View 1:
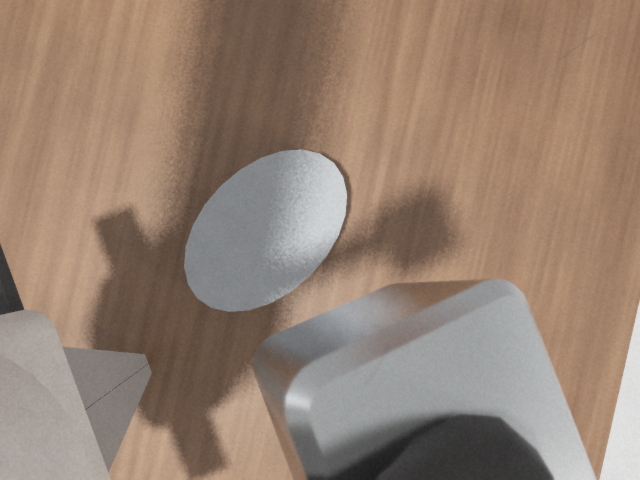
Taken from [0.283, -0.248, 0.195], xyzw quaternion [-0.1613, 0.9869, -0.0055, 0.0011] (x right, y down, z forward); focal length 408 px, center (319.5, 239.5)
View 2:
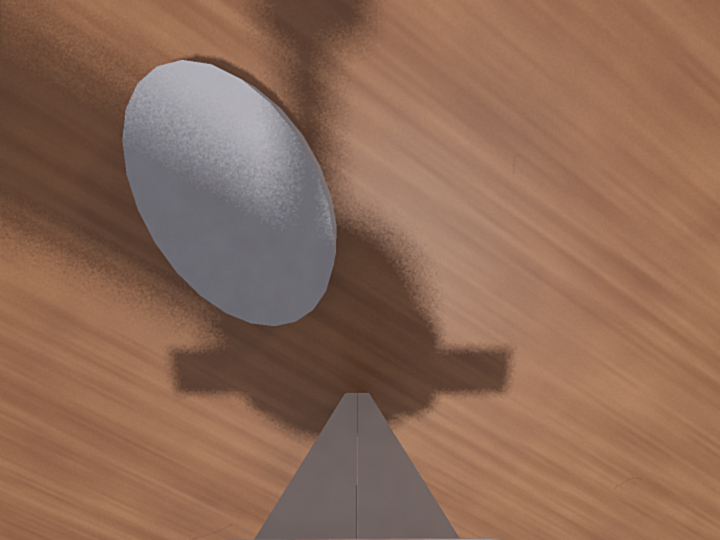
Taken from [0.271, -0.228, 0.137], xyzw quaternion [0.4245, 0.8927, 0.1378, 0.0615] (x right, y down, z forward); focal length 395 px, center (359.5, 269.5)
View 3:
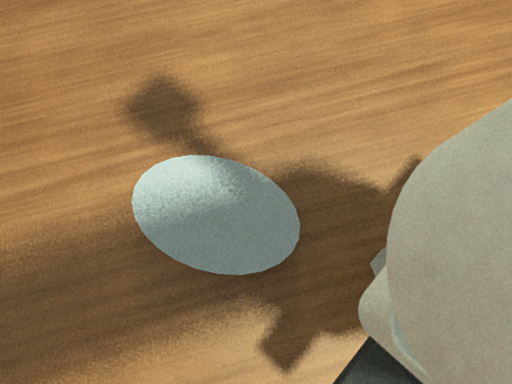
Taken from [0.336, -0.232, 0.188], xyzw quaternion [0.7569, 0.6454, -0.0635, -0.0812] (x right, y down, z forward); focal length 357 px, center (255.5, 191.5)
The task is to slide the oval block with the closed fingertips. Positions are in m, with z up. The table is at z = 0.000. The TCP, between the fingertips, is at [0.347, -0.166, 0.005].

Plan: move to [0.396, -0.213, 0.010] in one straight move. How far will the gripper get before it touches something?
All the way

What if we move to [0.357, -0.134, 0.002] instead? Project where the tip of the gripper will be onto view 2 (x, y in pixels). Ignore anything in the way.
[400, 460]

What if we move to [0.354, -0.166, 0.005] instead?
[344, 420]
